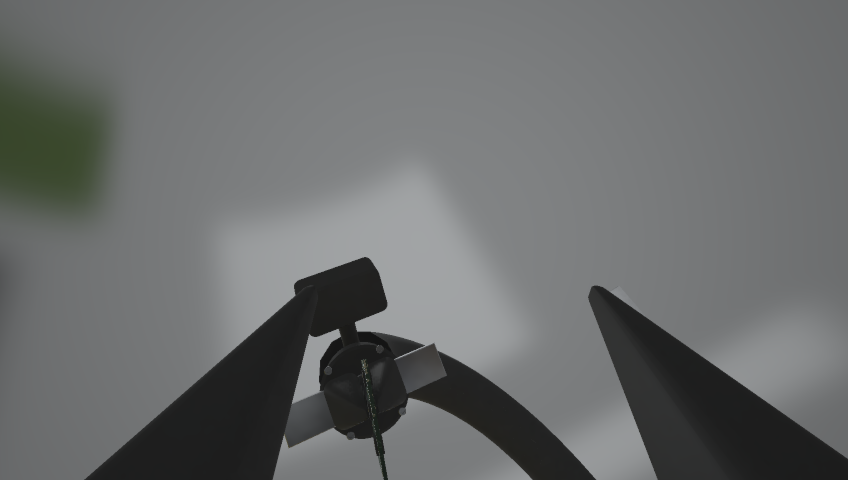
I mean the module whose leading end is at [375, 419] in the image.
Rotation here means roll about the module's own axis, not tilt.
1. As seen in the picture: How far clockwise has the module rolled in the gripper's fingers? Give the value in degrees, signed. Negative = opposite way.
10
